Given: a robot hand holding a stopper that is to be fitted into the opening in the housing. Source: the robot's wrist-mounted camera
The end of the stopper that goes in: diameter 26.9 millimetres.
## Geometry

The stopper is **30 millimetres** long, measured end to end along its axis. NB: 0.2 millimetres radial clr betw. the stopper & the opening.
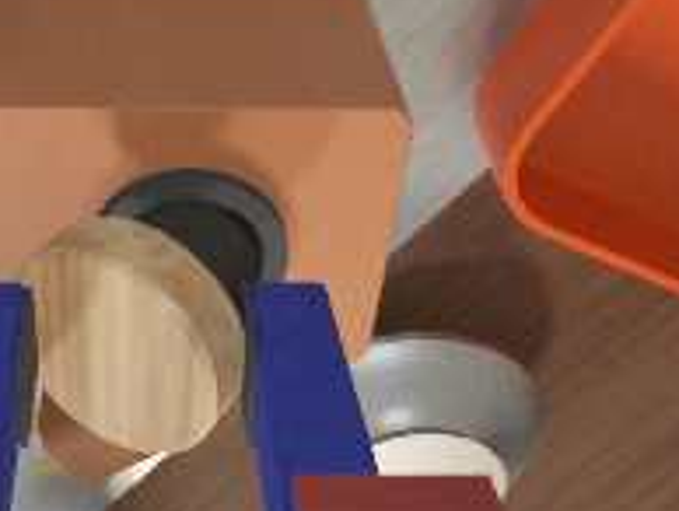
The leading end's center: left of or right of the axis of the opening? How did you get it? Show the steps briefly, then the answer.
Leading end at [204, 259], opening at [187, 261]
Gap along the axis ≈ 7.7 mm
Pushed straight in, it lands at [202, 231]
Its miss has a component of 17.0 px right
Scale that way ≈ 5.69 px/mm
Offset = 17.0 / 5.69 = 3.0 mm
=> Right
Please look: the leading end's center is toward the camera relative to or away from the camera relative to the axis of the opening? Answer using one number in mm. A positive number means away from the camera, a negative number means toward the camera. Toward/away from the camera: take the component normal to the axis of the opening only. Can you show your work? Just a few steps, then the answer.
Leading end at [204, 259], opening at [187, 261]
Gap along the axis ≈ 7.7 mm
Pushed straight in, it lands at [202, 231]
Its miss has a component of 29.8 px toward the camera
Scale that way ≈ 4.45 px/mm
Offset = 29.8 / 4.45 = 6.7 mm
=> -6.7
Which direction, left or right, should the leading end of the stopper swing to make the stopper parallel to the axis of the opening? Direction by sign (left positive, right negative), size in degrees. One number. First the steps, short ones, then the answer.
Leading end at [204, 259]
20 mm back along its center line: [140, 323]
If it were straight, that would be at [211, 341]
The difference has a component of 69.5 px left
At about 6.44 px/mm, that's 69.5 / 6.44 = 10.8 mm
Its back end leans asin(10.8 / 20) = 33° that way, so its leading end points right
=> 33
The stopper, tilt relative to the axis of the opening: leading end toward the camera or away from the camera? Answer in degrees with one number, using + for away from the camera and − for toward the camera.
5
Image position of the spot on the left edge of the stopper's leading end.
[151, 244]
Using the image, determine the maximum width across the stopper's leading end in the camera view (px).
127 px
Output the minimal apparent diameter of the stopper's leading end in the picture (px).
89 px
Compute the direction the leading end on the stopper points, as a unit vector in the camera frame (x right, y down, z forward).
[0.54, -0.54, 0.65]
